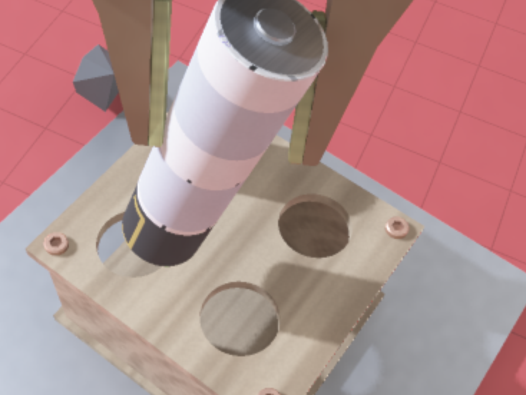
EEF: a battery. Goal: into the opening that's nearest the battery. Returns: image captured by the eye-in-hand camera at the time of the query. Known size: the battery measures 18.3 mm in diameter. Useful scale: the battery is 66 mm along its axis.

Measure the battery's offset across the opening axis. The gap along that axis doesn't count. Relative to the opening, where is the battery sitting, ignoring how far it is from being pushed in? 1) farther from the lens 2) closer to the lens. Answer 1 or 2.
2

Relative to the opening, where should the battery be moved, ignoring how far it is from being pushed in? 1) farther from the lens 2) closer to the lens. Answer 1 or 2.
1

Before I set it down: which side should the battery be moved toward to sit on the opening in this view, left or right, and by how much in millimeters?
Left, 7 millimeters

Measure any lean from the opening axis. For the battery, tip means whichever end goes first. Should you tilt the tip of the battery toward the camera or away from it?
toward

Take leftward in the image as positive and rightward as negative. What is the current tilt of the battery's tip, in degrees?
16.0°
